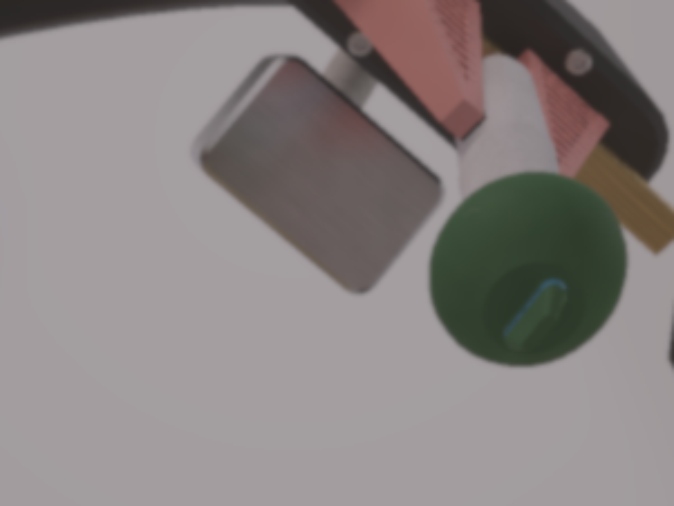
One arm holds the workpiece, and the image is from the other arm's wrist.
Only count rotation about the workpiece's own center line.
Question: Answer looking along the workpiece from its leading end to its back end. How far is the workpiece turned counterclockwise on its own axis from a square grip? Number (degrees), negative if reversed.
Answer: 10
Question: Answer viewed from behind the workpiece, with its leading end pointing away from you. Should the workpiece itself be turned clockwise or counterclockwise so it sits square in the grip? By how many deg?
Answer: 10 degrees counterclockwise
